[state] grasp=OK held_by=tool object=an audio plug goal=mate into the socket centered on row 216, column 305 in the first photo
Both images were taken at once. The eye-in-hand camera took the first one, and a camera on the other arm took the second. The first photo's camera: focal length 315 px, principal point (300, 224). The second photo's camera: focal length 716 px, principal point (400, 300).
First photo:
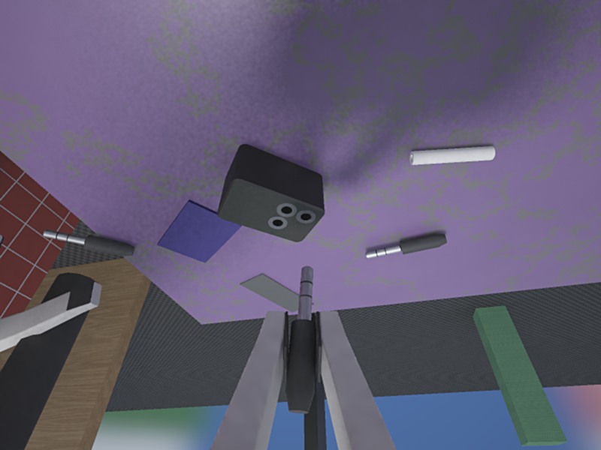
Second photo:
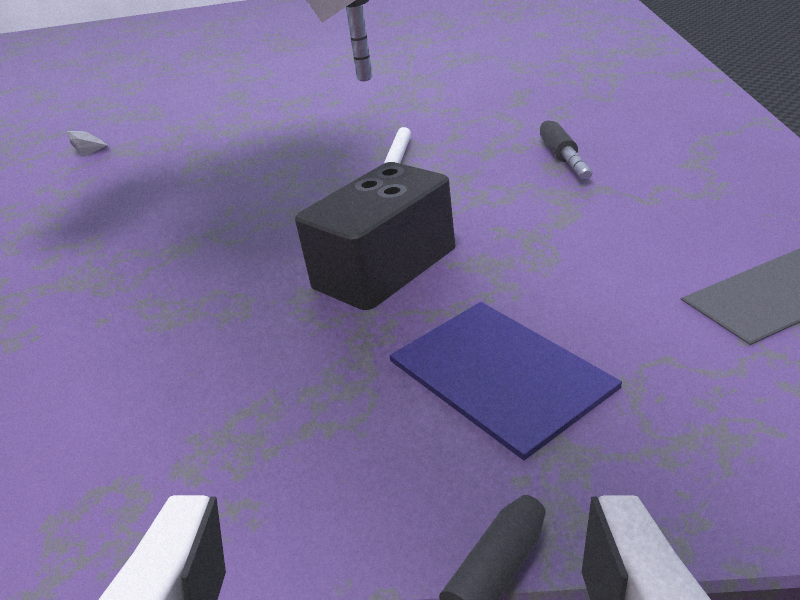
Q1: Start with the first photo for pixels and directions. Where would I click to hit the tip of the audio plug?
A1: (307, 268)
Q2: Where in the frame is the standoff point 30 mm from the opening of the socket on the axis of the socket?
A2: (306, 256)
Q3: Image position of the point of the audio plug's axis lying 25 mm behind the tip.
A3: (304, 313)
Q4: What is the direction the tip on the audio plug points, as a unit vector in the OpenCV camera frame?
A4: [0.07, -0.78, 0.63]
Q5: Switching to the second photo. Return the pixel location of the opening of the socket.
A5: (389, 172)
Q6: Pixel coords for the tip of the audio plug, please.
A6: (365, 79)
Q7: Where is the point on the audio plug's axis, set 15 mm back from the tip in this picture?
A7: (359, 41)
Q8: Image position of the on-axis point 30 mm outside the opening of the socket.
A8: (379, 104)
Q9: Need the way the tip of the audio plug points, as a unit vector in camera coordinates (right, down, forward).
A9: [0.11, 0.77, 0.62]
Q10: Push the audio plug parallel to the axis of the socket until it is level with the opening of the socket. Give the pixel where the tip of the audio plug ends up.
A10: (379, 171)
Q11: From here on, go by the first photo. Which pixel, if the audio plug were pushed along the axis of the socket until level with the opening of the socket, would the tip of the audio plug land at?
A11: (306, 211)
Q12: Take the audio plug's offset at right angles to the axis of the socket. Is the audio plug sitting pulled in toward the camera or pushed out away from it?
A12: Pulled in toward the camera, 5 mm.
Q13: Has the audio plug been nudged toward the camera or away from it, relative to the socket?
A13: Toward it
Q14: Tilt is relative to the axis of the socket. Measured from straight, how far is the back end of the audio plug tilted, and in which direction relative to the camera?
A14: 2°, away from the camera
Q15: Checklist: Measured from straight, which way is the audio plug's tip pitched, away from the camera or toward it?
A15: The tip is pitched 2° toward the camera.
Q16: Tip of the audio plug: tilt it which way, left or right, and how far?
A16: 4° to the left
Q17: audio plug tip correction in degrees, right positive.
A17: -4
